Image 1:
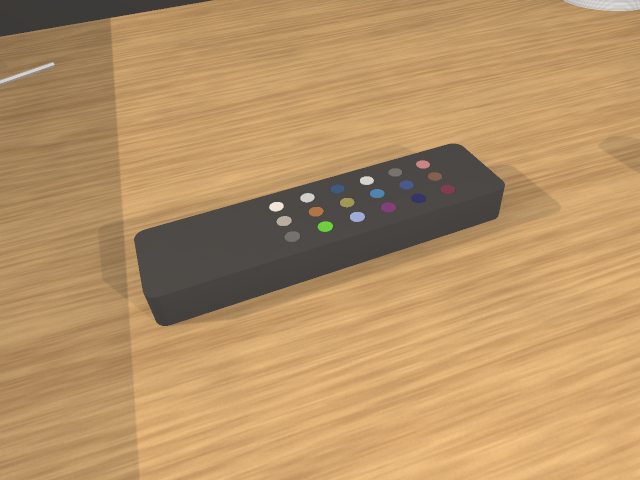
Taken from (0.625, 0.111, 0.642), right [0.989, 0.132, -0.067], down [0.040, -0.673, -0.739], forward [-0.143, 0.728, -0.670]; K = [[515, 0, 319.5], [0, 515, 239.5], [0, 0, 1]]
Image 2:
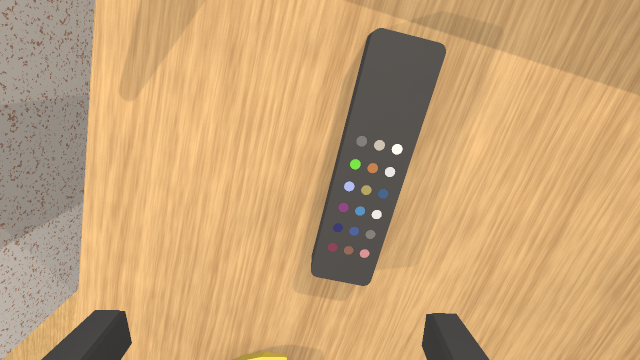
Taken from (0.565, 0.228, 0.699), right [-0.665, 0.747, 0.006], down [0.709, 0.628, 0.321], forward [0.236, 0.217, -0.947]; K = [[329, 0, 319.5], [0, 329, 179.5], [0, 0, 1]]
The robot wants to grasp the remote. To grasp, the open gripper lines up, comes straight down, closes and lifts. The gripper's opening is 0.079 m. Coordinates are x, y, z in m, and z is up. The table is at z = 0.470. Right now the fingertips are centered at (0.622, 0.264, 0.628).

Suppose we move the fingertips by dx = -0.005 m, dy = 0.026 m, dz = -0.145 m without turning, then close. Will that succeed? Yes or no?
No

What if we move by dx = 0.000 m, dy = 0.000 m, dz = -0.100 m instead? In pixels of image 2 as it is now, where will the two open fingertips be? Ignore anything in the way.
(227, 192) and (369, 194)

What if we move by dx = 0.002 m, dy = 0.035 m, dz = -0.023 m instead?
(247, 334) and (465, 336)

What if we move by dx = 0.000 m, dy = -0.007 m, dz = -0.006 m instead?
(117, 296) and (399, 299)

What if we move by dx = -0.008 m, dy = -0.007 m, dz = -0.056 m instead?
(196, 206) and (385, 208)

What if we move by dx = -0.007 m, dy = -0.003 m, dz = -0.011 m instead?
(153, 279) and (424, 282)
